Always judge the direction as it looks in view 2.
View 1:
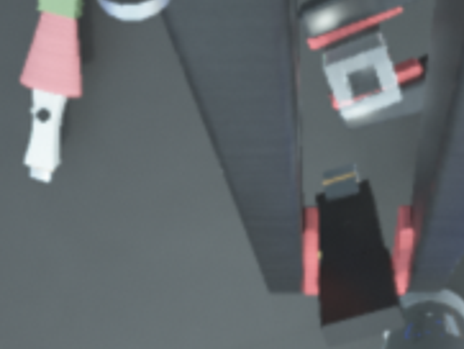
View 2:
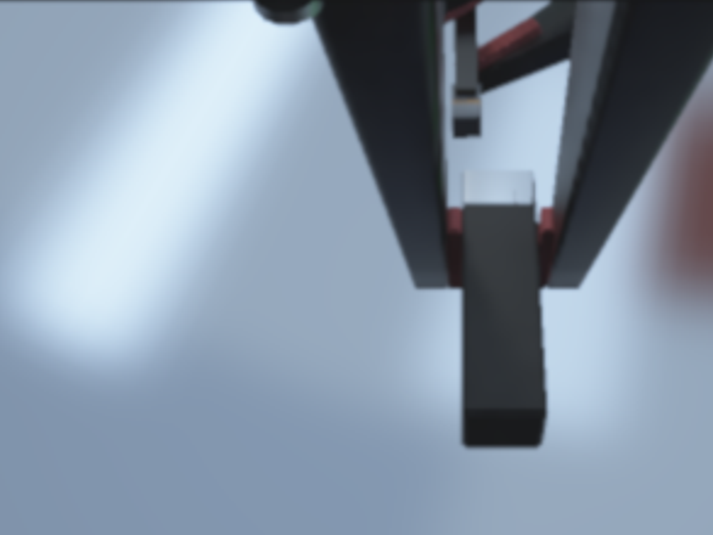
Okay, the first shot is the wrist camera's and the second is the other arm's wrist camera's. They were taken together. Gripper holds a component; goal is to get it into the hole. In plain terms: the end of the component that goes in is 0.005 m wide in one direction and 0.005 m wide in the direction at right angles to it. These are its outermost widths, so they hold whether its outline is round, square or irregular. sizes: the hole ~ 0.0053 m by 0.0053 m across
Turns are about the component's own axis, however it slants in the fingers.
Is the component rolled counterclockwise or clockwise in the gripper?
clockwise
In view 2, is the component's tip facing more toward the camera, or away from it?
toward
